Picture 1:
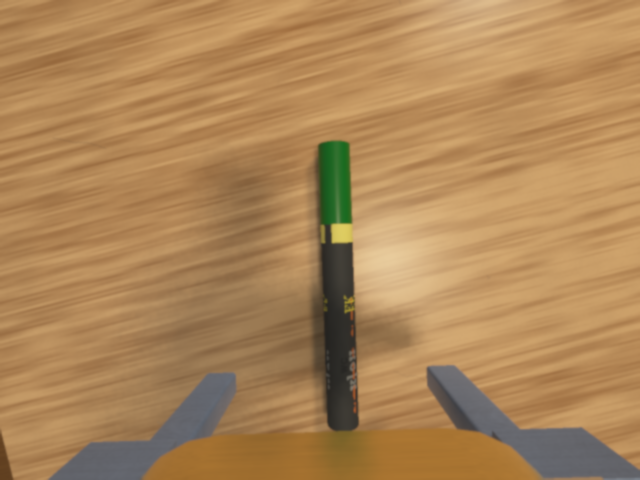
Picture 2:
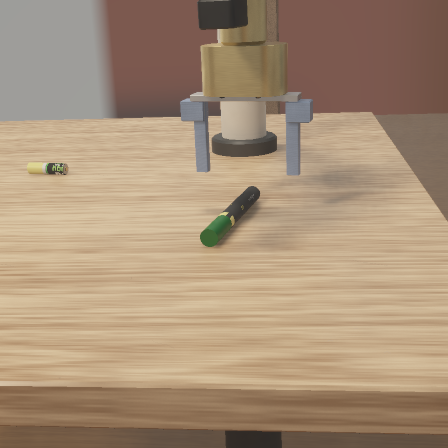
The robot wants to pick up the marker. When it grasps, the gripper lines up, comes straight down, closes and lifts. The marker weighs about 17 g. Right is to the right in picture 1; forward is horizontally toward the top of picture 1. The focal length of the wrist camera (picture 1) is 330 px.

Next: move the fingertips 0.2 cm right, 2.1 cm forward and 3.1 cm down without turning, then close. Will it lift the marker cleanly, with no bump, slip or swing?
Yes.

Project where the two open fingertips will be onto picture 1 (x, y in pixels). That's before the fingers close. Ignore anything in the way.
(256, 314) and (411, 308)

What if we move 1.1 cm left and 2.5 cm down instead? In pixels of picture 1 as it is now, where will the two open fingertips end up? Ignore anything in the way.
(228, 360) and (388, 355)

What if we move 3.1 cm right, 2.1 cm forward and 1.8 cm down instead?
(313, 321) and (483, 315)

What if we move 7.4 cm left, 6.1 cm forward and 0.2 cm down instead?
(63, 235) and (248, 227)

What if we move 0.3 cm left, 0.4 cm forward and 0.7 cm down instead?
(232, 367) and (413, 360)

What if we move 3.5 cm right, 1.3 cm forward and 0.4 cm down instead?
(320, 350) and (507, 343)
